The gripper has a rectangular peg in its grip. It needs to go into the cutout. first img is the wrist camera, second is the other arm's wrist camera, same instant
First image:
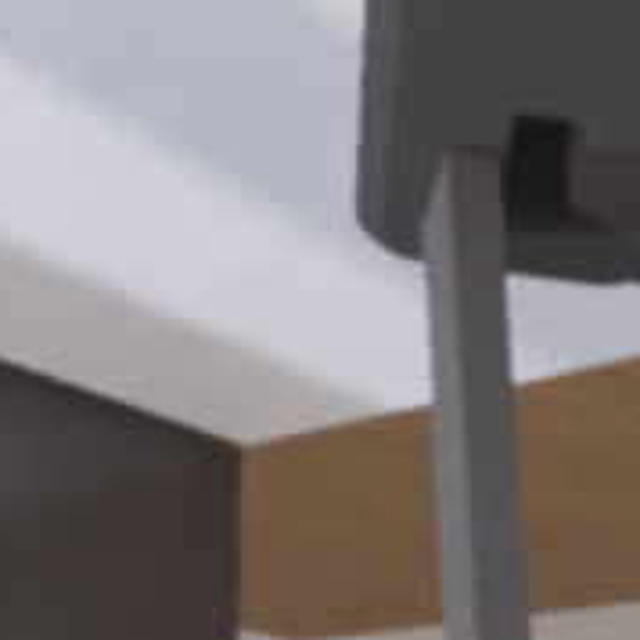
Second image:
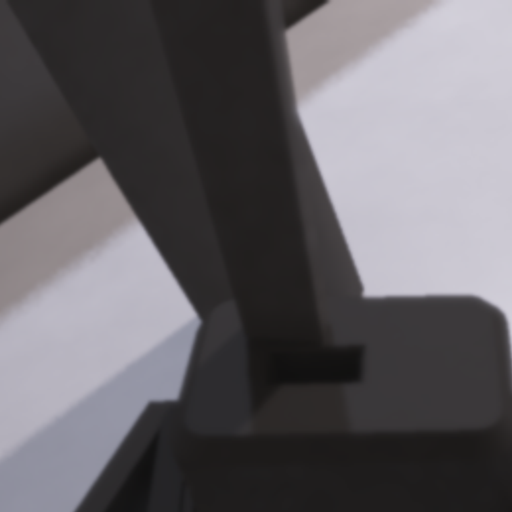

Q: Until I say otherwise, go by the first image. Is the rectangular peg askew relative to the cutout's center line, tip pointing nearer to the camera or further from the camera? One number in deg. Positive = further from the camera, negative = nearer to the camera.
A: 0
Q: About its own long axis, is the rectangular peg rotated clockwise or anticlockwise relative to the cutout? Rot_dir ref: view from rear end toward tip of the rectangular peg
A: clockwise
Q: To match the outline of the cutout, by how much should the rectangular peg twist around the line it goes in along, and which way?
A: Anticlockwise, 7°.
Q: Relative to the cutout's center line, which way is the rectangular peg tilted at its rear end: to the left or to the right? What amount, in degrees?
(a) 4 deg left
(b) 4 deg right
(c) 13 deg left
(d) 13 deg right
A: b
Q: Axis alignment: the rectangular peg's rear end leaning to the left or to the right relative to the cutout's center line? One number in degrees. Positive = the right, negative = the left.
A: 4
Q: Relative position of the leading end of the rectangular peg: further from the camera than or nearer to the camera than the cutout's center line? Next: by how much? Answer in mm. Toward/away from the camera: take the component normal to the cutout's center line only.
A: further, 2.2 mm
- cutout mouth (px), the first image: (542, 171)
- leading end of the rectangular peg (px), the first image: (458, 195)
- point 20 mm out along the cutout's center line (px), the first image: (539, 452)
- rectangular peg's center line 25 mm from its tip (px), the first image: (481, 547)
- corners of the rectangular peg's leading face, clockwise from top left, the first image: (446, 150), (498, 159), (470, 235), (422, 228)
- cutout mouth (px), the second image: (314, 364)
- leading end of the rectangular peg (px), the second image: (287, 326)
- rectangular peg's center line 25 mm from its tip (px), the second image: (229, 59)
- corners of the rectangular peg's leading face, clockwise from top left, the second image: (253, 312), (329, 316), (323, 341), (245, 336)
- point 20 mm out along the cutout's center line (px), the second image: (277, 154)
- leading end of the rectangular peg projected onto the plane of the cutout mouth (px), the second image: (288, 329)
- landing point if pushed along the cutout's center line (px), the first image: (459, 190)
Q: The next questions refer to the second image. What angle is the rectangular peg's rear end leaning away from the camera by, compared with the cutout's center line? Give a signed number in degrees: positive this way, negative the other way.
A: -4
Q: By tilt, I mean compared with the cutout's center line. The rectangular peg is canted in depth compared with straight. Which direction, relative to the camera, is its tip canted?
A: Away from the camera
